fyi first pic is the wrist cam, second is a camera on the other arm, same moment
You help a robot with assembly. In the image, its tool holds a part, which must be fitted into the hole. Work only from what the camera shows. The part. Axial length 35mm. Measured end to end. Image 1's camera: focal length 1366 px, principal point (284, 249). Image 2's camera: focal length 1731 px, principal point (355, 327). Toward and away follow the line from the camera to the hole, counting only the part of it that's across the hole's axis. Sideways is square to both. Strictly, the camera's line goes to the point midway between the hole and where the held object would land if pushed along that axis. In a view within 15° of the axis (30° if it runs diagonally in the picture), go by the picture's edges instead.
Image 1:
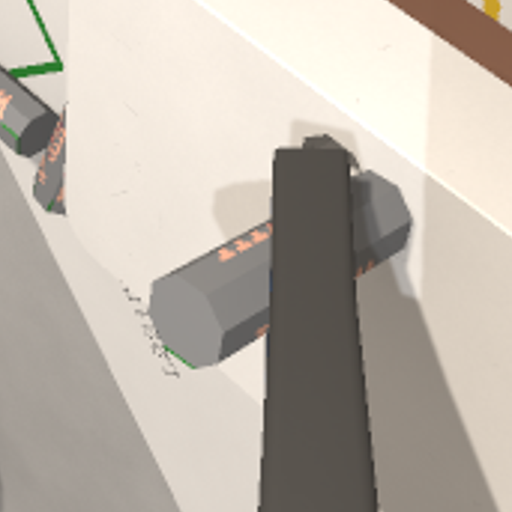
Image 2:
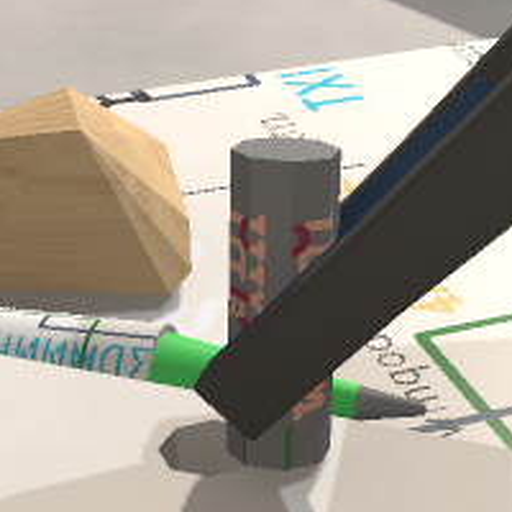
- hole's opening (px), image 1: (333, 174)
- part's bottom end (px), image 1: (375, 212)
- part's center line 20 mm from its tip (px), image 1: (273, 271)
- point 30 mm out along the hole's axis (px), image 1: (168, 289)
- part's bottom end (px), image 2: (278, 449)
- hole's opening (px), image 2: (211, 447)
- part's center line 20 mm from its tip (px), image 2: (282, 283)
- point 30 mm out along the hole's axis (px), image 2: (195, 212)
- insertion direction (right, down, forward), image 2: [0.02, 0.88, 0.48]
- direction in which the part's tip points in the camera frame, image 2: [-0.04, 0.95, 0.32]
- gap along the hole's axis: 1.2 mm
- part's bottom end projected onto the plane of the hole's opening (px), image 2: (278, 458)
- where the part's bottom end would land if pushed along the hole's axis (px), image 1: (380, 208)
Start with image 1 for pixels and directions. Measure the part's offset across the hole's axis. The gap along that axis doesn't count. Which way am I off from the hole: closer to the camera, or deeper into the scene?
Closer to the camera.
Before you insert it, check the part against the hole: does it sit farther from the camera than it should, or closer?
Closer
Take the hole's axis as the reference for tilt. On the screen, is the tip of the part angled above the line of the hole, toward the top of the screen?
No
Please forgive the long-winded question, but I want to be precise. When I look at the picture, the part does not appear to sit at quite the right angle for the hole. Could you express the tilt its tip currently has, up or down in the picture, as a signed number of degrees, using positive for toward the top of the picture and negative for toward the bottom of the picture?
-5°
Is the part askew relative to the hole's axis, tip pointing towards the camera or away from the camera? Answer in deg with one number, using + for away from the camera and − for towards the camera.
9
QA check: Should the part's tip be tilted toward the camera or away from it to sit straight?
The tip should be tilted 9° toward the camera.
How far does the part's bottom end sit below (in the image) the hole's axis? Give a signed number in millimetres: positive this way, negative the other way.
7.3
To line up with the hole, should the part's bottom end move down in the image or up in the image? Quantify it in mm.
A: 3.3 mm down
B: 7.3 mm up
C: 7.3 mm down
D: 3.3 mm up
B
